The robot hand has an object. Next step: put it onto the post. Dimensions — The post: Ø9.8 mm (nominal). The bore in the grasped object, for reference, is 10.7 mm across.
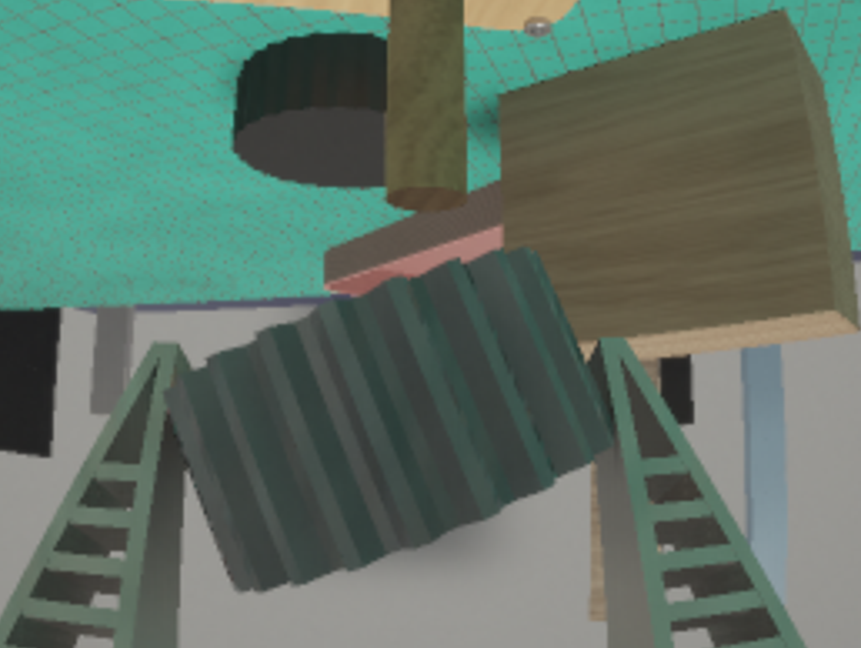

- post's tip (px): [426, 199]
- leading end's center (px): [353, 333]
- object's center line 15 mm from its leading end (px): [408, 469]
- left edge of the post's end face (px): [384, 199]
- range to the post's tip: 9.0 cm
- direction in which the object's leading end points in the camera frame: [-0.37, -0.89, 0.27]
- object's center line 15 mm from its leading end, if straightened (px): [350, 480]
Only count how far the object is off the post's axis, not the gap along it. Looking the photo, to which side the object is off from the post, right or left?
Left
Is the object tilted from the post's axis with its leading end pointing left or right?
left
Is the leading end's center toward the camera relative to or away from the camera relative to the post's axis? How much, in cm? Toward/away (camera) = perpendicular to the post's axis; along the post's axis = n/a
toward, 0.70 cm
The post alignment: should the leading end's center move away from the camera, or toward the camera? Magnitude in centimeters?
away, 0.70 cm
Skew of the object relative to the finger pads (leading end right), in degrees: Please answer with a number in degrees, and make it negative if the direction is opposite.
-21
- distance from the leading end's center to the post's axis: 1.05 cm
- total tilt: 23°
